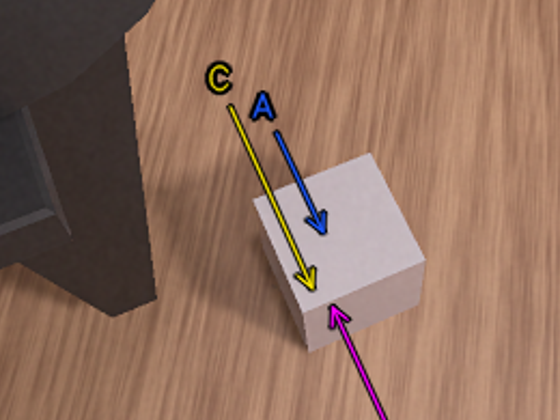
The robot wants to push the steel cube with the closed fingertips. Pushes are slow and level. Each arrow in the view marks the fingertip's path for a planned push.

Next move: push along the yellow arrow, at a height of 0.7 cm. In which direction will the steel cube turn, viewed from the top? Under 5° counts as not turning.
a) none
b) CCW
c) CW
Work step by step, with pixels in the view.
The push goes from [230, 106] to [312, 287].
In the view, it goes mostly down.
The center of mass is at [339, 254]. Projected to the push's height, it's at [339, 263].
The push's line passes left of the center of mass.
Pushing down, left of the center of mass, turns it counterclockwise.
Answer: b
